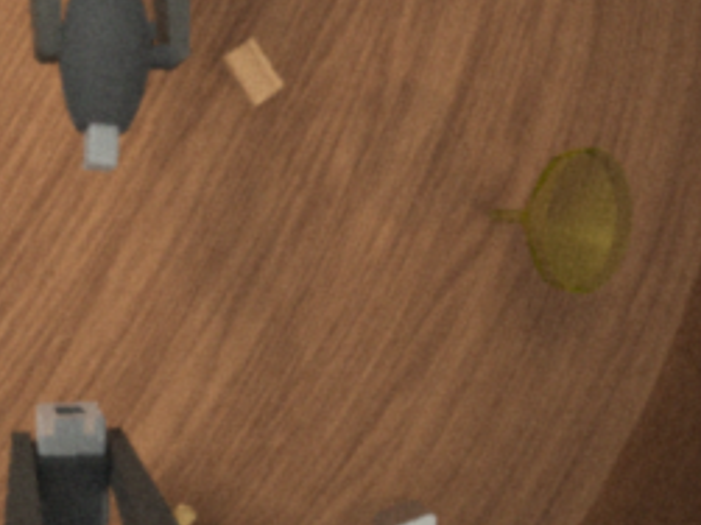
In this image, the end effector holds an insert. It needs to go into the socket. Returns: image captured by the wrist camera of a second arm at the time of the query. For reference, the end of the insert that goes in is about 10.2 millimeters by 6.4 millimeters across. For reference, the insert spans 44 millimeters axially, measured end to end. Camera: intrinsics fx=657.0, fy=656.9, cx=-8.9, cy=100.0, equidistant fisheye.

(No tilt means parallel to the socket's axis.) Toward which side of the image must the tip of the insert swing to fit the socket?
Right
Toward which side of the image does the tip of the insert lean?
Left
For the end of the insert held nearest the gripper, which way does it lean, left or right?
right
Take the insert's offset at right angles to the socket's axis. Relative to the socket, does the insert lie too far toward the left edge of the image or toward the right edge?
It lies too far toward the right edge.
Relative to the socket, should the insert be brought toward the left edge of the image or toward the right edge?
It should be brought toward the left edge.
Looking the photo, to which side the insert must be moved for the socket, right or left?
Left
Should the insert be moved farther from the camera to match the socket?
Yes
